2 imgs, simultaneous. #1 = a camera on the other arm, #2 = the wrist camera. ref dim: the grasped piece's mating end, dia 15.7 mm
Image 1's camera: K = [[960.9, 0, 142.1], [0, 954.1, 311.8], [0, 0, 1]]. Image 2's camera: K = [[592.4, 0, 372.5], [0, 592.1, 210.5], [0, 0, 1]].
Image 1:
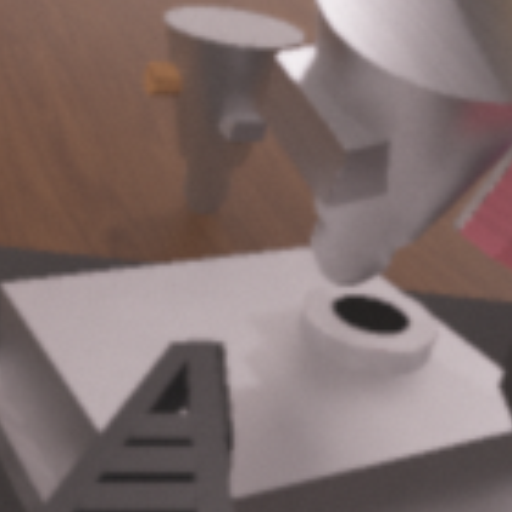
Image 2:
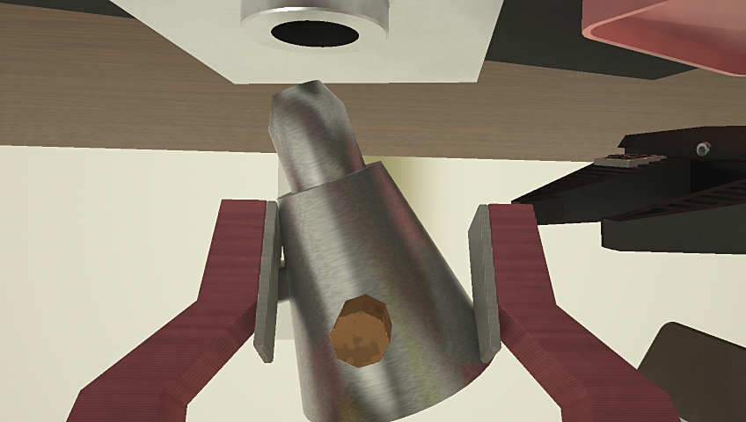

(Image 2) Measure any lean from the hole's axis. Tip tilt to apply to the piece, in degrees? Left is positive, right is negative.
-21°
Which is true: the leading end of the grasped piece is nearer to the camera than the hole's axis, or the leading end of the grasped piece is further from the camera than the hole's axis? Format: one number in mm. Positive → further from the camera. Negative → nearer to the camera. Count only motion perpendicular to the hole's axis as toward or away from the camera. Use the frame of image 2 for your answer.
7.0
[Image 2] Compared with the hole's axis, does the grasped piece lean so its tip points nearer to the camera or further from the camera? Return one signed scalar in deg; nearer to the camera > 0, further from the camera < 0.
5
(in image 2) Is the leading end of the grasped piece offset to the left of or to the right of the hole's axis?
Left
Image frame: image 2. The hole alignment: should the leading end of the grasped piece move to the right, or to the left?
Right
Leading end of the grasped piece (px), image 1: x=341, y=268
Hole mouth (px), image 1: x=370, y=314
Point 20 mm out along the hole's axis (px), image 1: x=396, y=225
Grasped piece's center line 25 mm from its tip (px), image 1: x=381, y=179
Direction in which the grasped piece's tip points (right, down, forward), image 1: [-0.12, 0.60, 0.79]
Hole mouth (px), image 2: x=315, y=34
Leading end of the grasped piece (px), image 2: x=295, y=88
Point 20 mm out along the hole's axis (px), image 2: x=313, y=142
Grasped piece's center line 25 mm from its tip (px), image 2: x=339, y=207
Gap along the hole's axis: 8.7 mm
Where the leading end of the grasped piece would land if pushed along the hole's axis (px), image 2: x=296, y=44
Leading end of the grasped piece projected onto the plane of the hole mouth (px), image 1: x=332, y=305
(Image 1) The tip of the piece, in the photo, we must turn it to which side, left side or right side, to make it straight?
right
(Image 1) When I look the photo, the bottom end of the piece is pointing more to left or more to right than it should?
left
